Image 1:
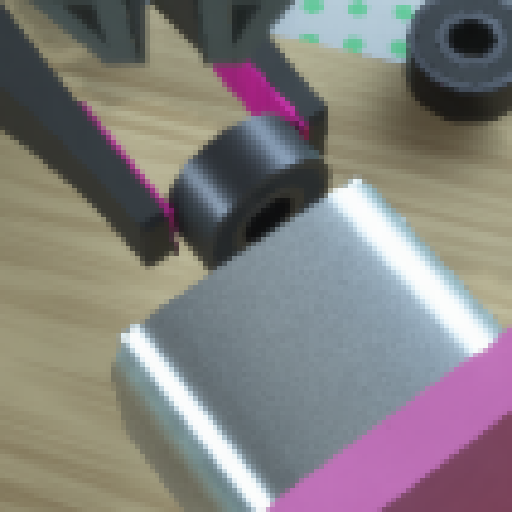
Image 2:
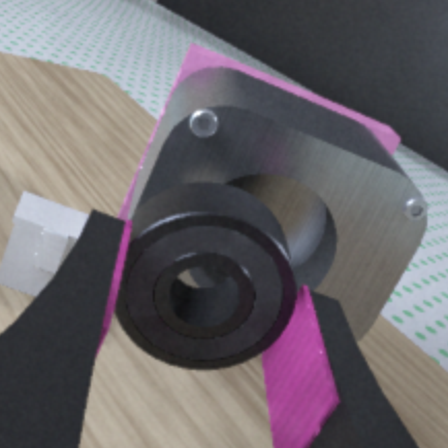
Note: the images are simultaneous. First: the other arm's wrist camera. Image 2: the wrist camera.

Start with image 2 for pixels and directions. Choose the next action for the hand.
Move the grasped workpiece 11.1 mm right and 5.8 mm farther from the camera. Then push it straight in.
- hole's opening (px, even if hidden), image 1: (262, 310)
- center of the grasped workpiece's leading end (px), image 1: (268, 219)
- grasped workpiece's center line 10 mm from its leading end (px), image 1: (238, 183)
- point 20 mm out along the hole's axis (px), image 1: (200, 234)
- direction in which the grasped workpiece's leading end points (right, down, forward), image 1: [0.60, 0.63, -0.50]
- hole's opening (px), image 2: (260, 246)
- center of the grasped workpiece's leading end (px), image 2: (203, 260)
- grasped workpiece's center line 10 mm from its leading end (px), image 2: (204, 287)
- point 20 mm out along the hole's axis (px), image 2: (269, 295)
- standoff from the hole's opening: 15.0 mm
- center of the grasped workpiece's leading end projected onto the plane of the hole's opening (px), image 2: (203, 226)
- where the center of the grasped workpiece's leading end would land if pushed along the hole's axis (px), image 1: (316, 274)
